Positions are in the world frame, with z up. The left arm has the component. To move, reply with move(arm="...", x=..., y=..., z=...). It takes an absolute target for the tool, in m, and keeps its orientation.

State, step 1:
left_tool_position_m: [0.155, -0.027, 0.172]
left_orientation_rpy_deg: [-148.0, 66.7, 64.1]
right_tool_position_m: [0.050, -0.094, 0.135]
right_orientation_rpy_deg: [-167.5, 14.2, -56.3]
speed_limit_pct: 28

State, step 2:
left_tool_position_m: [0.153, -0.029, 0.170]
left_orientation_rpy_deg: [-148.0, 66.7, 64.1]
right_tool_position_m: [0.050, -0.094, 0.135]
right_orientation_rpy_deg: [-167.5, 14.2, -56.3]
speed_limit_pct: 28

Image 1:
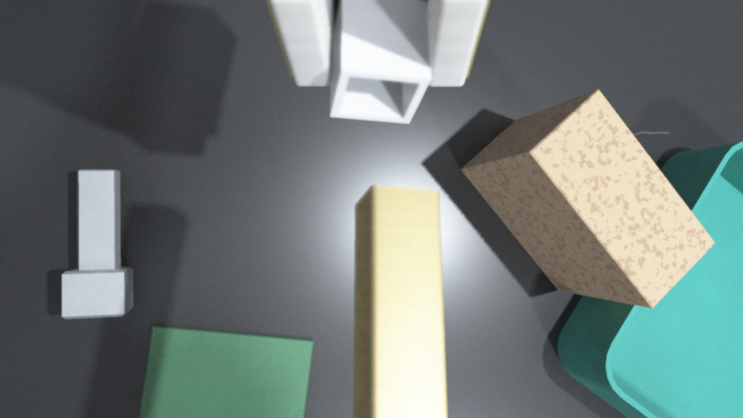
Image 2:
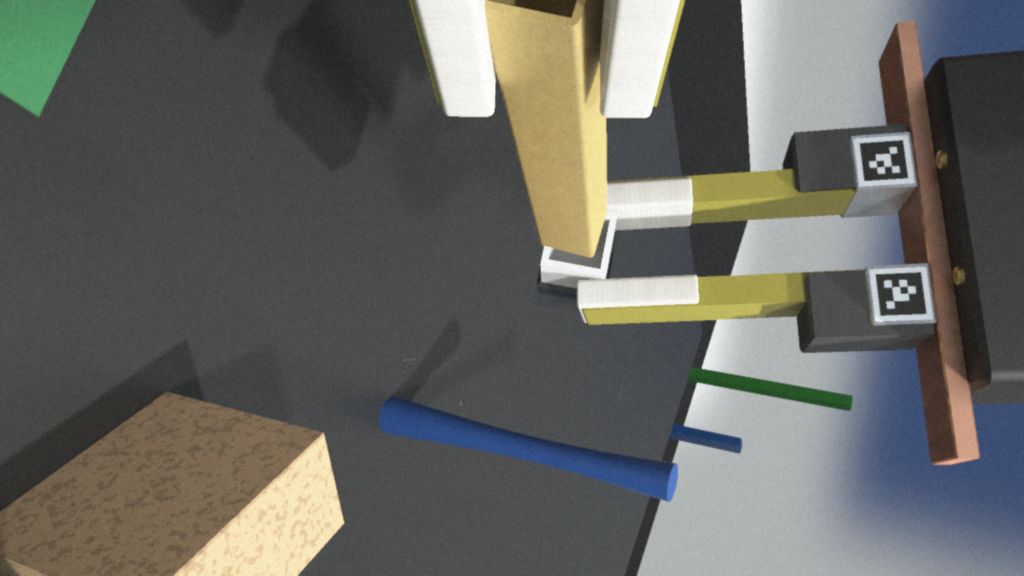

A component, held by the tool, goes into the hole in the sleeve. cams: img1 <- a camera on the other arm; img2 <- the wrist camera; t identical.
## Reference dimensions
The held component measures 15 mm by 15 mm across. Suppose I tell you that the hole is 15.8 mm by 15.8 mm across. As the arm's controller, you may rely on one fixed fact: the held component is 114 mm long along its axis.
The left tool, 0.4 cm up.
move(arm="left", x=0.153, y=-0.029, z=0.174)
